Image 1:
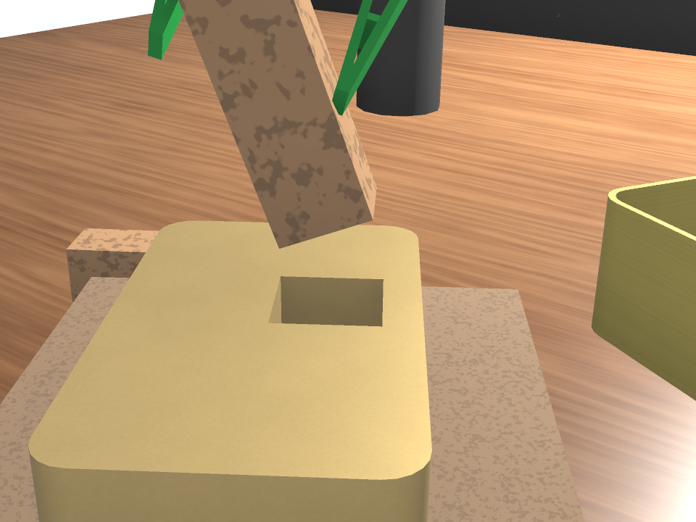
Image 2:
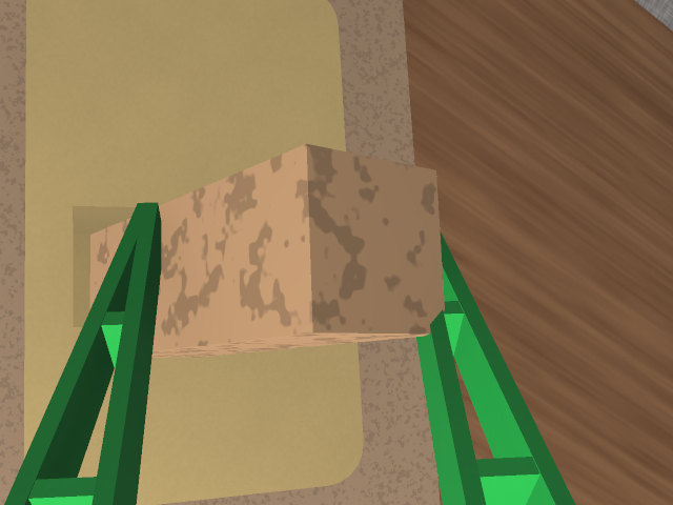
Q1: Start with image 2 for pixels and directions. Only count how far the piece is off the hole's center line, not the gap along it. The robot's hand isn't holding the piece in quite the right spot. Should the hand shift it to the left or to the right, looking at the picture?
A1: It should shift it to the left.
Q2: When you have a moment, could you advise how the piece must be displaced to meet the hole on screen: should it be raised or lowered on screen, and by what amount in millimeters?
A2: Raised, 9 mm
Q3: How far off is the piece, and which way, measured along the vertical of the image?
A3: 9 mm toward the bottom
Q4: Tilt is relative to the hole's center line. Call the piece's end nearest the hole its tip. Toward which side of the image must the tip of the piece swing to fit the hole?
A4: Right
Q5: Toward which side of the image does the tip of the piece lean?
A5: Left
